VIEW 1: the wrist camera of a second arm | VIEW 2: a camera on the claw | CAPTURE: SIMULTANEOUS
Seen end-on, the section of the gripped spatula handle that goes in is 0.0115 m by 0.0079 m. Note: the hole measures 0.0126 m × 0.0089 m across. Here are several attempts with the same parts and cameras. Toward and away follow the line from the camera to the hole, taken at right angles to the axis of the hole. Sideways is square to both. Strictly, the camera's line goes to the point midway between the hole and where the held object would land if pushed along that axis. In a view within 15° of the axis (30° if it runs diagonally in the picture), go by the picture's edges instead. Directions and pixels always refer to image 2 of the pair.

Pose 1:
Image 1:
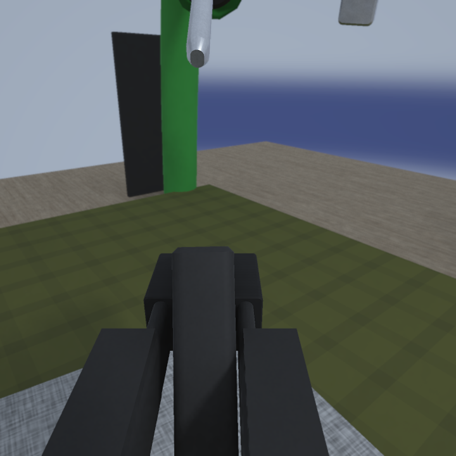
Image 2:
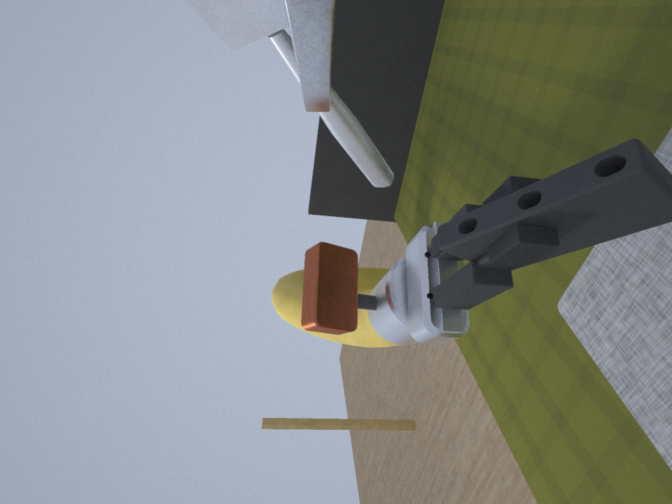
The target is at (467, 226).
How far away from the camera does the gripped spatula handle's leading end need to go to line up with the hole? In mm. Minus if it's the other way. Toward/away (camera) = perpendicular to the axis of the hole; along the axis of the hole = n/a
-0.8

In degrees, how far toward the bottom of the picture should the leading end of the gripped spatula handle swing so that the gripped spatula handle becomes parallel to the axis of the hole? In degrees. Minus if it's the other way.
-15

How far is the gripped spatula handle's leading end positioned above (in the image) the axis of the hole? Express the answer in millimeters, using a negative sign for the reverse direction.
1.8
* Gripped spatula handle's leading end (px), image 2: (385, 182)
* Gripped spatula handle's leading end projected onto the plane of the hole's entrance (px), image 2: (468, 222)

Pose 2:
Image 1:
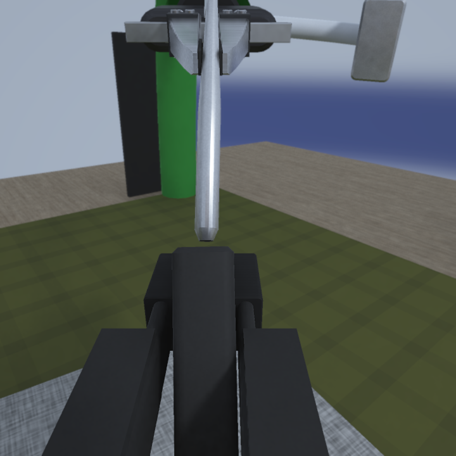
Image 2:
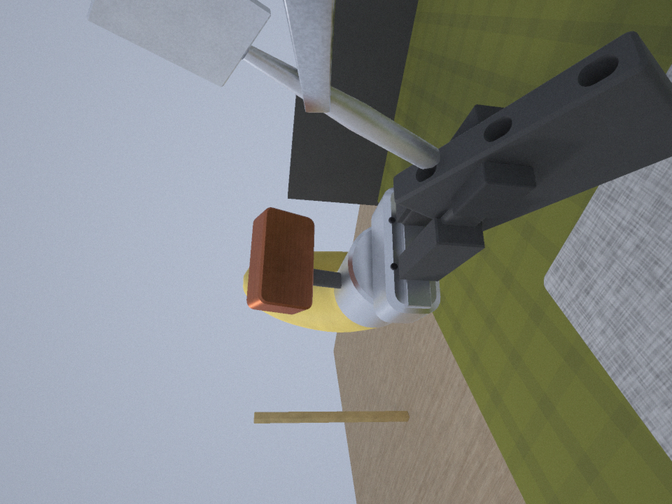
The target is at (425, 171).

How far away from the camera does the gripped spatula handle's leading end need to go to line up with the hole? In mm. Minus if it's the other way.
4.8

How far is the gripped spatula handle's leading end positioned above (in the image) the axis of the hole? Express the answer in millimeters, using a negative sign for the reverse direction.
5.5
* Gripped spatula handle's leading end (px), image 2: (434, 161)
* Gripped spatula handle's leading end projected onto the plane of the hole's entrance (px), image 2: (438, 163)

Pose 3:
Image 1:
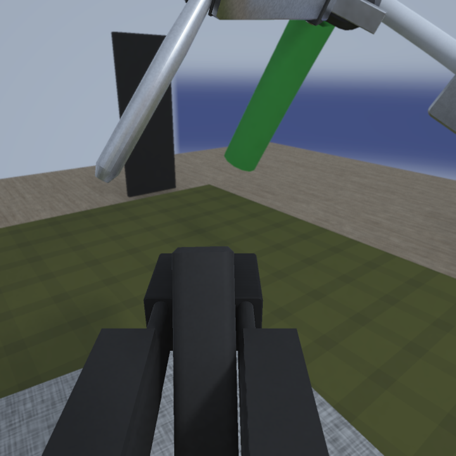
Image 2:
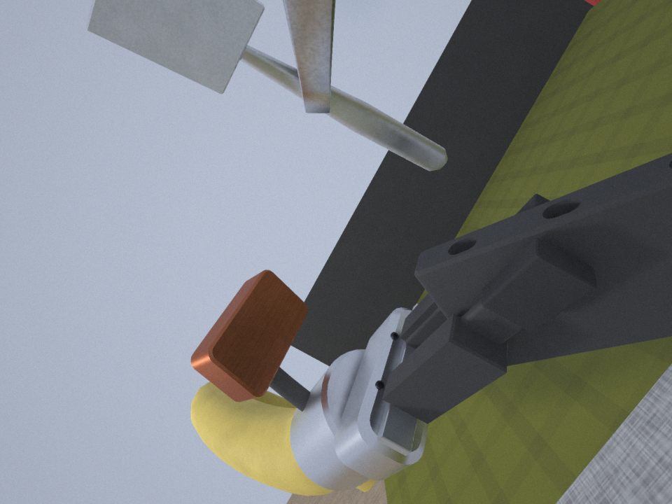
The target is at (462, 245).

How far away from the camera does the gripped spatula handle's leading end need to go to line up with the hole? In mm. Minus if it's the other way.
-31.7

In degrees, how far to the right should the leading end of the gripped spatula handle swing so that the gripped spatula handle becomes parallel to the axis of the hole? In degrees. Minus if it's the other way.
-20

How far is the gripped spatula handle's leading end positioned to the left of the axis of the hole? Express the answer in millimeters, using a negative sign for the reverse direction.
-11.4
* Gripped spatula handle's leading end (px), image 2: (441, 162)
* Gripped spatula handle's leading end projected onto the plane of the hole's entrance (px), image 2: (467, 203)
